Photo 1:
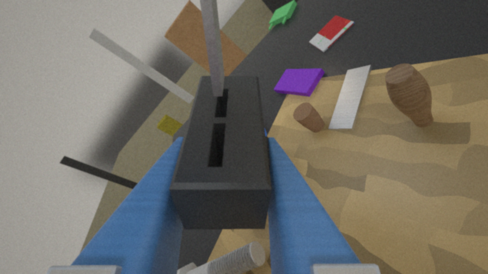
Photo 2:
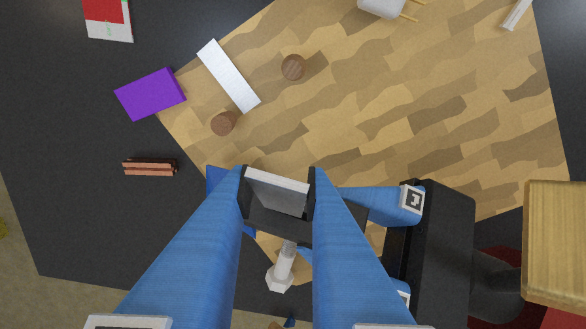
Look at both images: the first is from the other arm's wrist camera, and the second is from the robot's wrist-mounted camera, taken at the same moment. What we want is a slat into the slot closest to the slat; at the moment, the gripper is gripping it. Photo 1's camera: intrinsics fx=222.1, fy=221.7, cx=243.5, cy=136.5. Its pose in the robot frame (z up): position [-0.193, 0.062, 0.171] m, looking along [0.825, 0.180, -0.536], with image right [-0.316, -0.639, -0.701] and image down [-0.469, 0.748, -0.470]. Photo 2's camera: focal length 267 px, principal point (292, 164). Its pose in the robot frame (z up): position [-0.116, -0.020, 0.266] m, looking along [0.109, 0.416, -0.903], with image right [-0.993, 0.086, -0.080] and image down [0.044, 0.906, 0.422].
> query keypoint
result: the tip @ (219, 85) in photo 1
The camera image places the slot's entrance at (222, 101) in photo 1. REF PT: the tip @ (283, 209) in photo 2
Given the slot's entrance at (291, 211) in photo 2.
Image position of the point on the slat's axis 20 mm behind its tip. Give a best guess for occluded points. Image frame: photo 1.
(214, 40)
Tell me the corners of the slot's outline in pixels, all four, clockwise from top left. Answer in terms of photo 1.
(218, 88), (228, 88), (226, 116), (214, 116)
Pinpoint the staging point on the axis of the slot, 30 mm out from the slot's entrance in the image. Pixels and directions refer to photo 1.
(217, 35)
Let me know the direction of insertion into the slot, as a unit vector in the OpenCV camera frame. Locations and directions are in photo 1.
[-0.01, 0.73, 0.68]
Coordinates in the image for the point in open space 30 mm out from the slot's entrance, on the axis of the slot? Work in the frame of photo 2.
(297, 202)
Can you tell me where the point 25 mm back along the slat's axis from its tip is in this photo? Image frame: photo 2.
(282, 202)
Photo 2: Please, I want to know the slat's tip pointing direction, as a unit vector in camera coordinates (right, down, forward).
[0.00, 0.31, 0.95]
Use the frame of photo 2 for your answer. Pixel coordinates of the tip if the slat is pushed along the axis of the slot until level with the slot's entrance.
(283, 211)
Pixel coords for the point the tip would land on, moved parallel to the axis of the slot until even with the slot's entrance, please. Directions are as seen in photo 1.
(220, 95)
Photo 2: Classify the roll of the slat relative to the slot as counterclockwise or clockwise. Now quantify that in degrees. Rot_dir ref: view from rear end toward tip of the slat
1.4 deg counterclockwise
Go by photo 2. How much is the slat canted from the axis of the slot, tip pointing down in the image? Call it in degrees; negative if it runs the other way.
-1.4
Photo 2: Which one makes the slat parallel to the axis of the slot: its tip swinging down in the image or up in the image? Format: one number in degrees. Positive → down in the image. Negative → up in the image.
1.4
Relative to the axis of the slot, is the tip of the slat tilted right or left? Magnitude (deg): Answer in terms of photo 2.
6.2 deg right
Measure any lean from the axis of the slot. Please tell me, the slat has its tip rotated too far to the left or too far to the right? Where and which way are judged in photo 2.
Too far to the right.
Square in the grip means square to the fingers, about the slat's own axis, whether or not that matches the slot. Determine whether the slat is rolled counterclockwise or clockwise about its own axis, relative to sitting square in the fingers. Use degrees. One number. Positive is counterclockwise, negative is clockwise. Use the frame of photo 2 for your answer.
-14.7
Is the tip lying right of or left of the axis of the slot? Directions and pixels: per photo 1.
left
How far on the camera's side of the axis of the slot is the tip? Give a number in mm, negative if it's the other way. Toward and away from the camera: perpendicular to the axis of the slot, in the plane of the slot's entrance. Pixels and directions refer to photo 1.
-5
